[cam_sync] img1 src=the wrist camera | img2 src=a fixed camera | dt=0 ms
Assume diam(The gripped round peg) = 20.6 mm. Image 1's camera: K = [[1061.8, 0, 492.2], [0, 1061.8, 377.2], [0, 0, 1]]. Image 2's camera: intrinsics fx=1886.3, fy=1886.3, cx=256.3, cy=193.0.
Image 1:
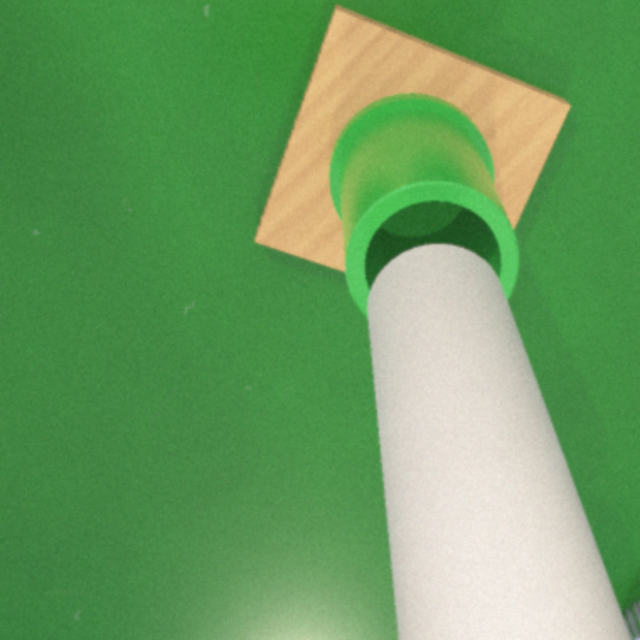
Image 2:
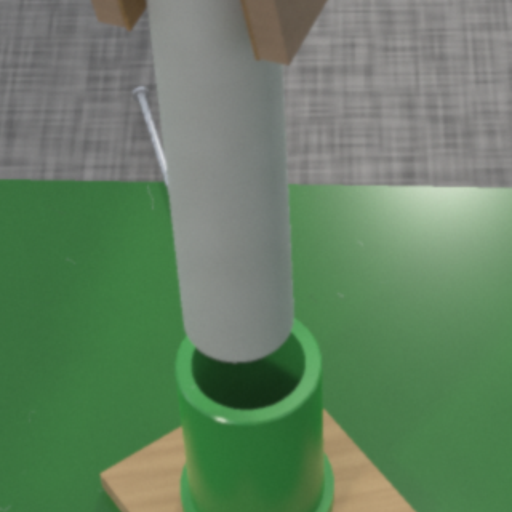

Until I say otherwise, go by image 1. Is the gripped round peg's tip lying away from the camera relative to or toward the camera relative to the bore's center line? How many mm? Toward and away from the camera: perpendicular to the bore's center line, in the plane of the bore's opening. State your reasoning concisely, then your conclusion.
Image 1: leading end at (435, 302), bore at (433, 266)
Image 2: leading end at (239, 324), bore at (248, 363)
Let g be the gap along the axis, d the offset away from image 1's camera, and s the offset to the right in image 1
s ≈ -1.0 mm
In image 1 it looks 5.4 mm out along the axis: 0.4 g + 0.92 d + 0.01 s = 5.4
In image 2 it looks 7.3 mm out along the axis: 0.6 g - 0.73 d - 0.33 s = 7.3
Solving: g = 12.3 mm, d = 0.5 mm
=> 0.5 mm away
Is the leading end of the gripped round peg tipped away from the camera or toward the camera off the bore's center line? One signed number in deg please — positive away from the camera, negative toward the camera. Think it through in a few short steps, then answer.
If it were straight, the gripped round peg would be seen about 26° from end-on
It's seen about 26° from end-on
Its back end leans 26 - 26 = 0°
=> 0
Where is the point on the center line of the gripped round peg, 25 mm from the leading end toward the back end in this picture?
(453, 383)
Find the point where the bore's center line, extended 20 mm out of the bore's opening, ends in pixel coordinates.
(446, 320)
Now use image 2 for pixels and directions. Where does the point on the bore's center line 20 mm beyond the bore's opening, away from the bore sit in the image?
(243, 297)
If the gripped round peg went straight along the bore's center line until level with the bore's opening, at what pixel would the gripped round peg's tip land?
(242, 363)
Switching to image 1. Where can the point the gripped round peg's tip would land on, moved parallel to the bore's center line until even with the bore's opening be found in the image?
(427, 270)
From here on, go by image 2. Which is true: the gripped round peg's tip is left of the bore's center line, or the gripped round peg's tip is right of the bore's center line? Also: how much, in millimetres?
1.2 mm left
